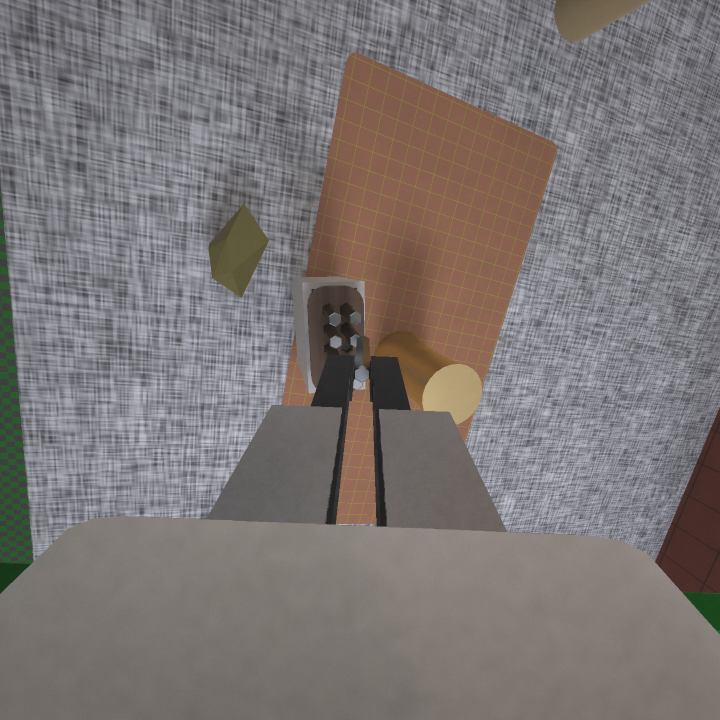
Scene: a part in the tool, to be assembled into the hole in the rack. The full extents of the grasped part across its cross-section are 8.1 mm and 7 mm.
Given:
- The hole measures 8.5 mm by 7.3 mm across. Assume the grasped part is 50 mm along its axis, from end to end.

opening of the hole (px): (347, 347)
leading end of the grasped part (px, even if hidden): (363, 341)
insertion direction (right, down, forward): [-0.18, -0.27, 0.95]
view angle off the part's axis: 16 deg
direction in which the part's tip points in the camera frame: [0.02, -0.33, 0.94]
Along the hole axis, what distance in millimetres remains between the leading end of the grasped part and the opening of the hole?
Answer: Hard to tell at this size: probably 33 to 58 mm. A closer look would settle it.
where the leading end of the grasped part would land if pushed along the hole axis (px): (351, 327)
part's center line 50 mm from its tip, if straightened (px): (384, 366)
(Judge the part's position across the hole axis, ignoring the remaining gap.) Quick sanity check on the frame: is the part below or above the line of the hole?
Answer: Above
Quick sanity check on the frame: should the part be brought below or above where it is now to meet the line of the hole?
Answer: Below
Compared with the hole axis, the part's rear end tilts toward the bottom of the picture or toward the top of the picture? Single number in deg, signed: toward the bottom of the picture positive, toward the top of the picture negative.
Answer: 4
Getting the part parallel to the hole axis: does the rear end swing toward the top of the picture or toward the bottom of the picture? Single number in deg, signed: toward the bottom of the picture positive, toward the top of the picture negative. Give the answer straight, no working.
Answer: -4
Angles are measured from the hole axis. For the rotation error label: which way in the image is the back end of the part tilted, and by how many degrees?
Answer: Left, 11°
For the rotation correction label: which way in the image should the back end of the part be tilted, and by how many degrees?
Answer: Right, 11°
